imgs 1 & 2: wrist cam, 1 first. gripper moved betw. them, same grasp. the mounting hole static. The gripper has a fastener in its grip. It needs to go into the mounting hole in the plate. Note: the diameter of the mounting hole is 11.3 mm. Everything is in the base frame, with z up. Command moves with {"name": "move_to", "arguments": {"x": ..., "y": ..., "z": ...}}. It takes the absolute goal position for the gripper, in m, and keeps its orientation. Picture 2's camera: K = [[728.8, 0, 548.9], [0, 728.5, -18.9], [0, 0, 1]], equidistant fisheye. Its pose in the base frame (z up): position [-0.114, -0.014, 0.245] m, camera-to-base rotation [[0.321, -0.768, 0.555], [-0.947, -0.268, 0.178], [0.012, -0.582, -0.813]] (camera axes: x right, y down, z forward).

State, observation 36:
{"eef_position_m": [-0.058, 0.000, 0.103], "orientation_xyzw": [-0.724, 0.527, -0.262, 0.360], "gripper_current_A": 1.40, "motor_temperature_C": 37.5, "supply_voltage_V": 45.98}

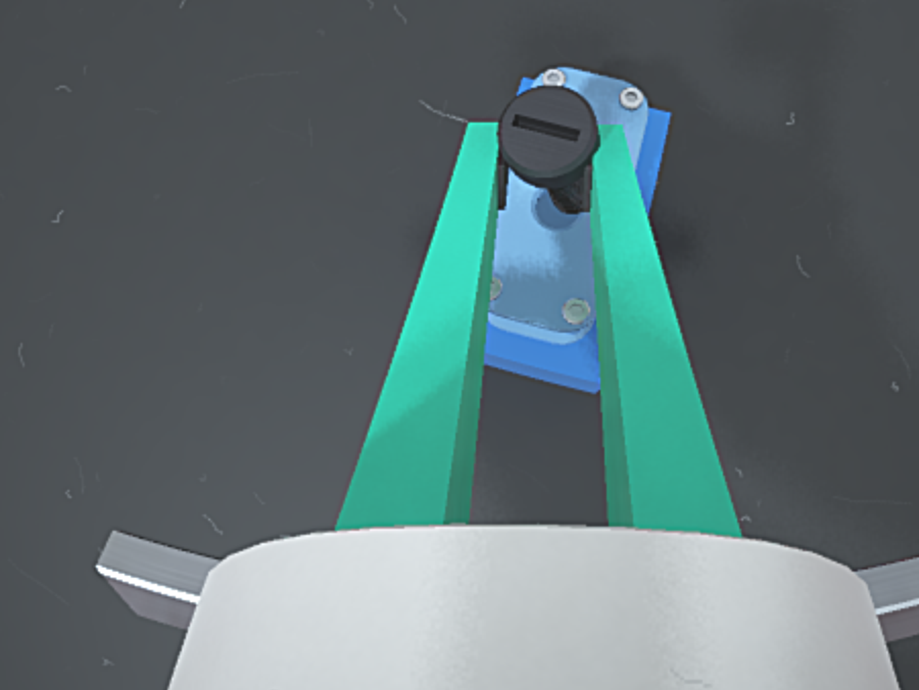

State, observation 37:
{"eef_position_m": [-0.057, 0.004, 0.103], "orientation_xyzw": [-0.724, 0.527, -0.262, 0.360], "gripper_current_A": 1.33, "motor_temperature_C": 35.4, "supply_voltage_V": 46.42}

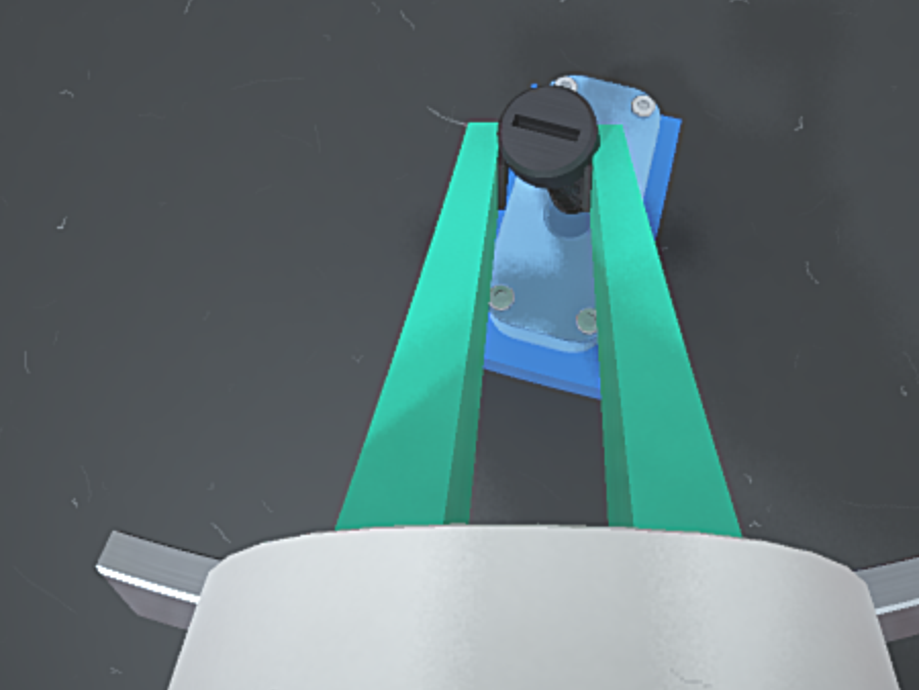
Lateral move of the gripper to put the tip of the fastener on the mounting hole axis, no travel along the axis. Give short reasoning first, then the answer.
Now at [-0.057, 0.004, 0.103]
Move by [-0.001, 0.000, 0.000]
x: -0.057 - 0.001 = -0.058
y: 0.004 + 0.000 = 0.004
z: 0.103 + 0.000 = 0.103
Final answer: {"name": "move_to", "arguments": {"x": -0.058, "y": 0.004, "z": 0.103}}
